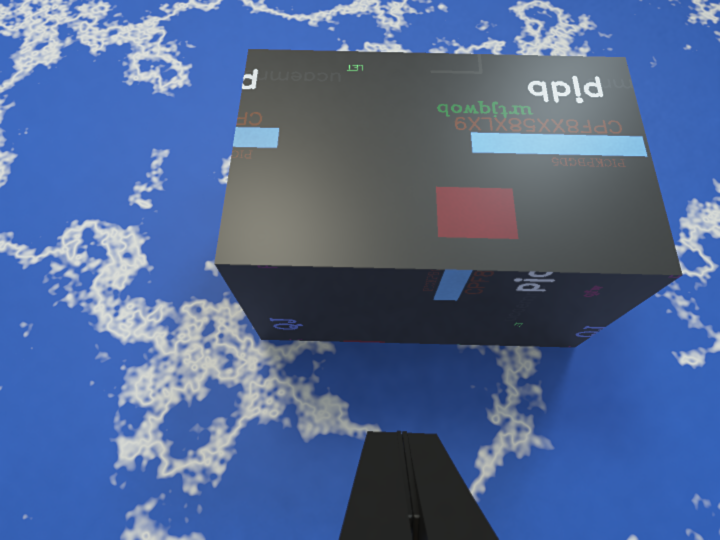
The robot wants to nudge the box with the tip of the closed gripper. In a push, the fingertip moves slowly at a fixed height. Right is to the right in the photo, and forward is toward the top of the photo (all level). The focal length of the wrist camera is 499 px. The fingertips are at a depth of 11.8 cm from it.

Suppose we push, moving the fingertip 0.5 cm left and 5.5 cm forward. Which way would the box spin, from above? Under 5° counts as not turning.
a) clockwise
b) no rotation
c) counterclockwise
a

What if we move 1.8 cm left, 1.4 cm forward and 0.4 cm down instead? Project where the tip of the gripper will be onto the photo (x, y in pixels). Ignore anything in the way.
[326, 391]

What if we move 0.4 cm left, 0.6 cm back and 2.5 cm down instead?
[378, 477]
